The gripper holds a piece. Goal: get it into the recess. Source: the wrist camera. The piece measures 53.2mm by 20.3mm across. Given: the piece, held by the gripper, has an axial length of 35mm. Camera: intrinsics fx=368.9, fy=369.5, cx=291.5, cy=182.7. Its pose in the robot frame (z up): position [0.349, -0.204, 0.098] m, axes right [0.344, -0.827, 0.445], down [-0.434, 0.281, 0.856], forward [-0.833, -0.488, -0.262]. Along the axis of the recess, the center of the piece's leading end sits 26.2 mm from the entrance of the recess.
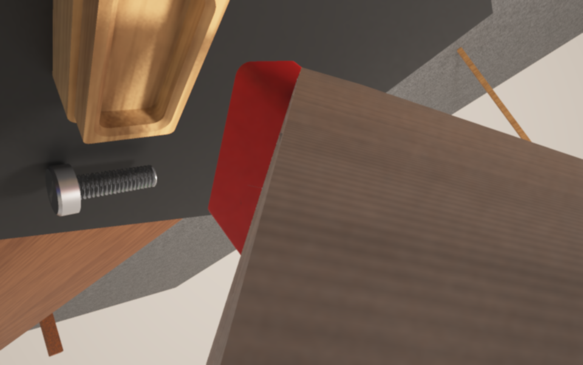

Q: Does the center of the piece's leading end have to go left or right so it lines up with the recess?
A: left

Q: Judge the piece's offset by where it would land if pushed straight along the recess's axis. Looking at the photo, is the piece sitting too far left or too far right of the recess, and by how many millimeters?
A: Too far right, 17.6 mm

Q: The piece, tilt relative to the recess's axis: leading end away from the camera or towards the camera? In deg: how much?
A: away, 17°

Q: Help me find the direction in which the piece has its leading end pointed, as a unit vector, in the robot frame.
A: [-0.34, 0.07, -0.94]

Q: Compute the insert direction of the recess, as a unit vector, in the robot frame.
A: [0.00, 0.00, -1.00]

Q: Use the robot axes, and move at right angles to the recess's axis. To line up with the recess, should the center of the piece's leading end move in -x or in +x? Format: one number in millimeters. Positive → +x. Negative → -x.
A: 4.2

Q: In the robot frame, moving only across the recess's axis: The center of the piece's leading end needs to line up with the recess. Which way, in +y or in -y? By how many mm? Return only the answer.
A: +y, 20.7 mm

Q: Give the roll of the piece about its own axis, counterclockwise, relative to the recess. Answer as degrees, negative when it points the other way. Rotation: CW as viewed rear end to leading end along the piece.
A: 1

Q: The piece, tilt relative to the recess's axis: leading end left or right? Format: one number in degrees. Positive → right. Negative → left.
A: -11

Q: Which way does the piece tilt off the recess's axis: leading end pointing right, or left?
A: left

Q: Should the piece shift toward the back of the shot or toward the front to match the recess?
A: Toward the front

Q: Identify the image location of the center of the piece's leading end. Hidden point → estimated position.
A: [248, 143]

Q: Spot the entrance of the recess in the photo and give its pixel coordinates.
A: [149, 75]

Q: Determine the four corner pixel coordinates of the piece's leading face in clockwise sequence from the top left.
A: [238, 62], [296, 61], [254, 197], [207, 211]

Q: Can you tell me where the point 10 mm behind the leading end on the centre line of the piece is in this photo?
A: [266, 163]

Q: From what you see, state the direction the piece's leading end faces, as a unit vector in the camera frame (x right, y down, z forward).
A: [-0.59, -0.63, 0.50]

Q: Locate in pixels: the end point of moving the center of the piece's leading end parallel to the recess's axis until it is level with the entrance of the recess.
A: [214, 75]

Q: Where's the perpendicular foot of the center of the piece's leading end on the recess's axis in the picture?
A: [183, 152]

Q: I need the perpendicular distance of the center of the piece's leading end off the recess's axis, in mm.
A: 21.1 mm
